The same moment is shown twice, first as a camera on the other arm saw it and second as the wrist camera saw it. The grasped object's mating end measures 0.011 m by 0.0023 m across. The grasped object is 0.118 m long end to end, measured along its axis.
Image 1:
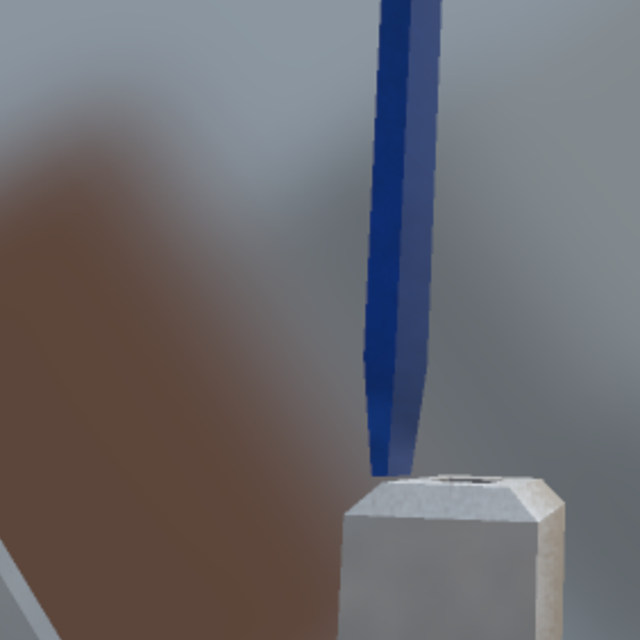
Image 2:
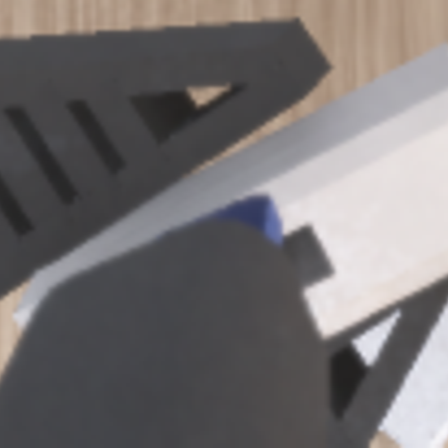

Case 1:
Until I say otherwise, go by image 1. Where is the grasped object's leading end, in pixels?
(391, 475)
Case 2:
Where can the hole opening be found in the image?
(467, 480)
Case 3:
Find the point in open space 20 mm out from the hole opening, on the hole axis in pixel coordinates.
(477, 201)
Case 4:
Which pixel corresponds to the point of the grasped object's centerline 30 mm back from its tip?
(409, 67)
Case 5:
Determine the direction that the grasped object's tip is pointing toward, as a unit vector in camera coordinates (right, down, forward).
[-0.03, 0.98, -0.20]
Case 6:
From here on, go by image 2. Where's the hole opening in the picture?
(245, 288)
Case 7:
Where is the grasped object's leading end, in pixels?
(210, 220)
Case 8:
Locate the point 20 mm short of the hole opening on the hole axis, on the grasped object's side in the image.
(236, 346)
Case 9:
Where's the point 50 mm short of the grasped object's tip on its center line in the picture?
(172, 371)
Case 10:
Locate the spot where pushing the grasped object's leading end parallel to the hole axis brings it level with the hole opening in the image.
(210, 220)
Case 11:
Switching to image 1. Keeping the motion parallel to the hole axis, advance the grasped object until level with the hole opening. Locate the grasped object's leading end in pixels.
(391, 477)
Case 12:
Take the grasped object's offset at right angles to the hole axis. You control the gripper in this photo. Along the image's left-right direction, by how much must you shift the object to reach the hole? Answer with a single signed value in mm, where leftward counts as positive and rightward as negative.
-5.4 mm
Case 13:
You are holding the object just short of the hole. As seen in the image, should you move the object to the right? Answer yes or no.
Yes
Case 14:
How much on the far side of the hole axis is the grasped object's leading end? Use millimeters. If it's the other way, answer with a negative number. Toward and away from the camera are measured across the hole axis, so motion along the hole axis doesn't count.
0.7
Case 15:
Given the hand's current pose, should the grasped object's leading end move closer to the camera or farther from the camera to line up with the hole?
closer
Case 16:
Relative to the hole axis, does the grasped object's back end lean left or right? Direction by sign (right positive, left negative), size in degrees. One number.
0
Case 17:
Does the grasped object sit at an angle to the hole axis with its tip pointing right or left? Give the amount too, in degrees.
0°
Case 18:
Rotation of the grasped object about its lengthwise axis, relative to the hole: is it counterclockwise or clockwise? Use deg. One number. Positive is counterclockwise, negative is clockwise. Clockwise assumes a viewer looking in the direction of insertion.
-4
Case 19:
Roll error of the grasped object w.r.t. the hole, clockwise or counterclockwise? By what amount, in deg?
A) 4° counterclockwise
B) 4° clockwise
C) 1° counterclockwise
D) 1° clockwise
B
